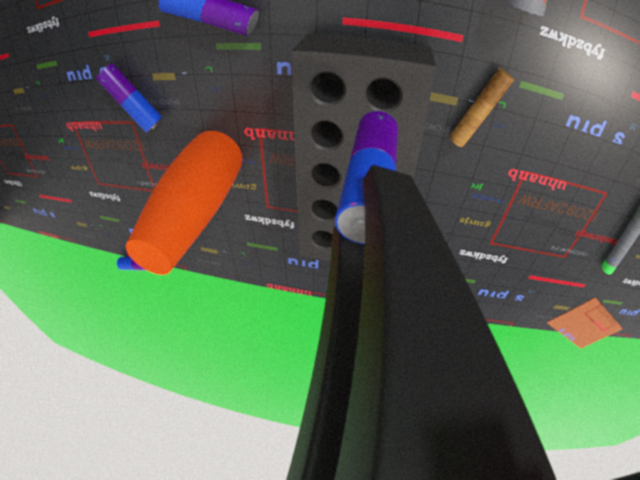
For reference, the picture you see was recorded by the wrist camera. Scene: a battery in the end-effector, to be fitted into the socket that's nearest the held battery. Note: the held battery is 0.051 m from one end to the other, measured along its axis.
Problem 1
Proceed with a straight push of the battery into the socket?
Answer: Yes. It's lined up and straight, so slide it straight in.
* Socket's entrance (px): (383, 95)
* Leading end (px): (378, 128)
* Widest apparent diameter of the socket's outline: 35 px
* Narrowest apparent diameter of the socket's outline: 31 px
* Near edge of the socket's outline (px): (385, 79)
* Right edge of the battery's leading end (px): (397, 131)
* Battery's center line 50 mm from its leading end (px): (362, 225)
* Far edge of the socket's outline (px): (381, 110)
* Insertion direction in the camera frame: [0.20, -0.72, 0.66]
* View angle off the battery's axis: 29 degrees
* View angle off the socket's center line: 24 degrees
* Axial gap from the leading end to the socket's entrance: 30 mm
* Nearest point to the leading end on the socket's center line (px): (378, 128)
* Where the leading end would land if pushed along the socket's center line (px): (382, 95)
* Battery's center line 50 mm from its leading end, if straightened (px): (362, 225)
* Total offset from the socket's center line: 0 mm
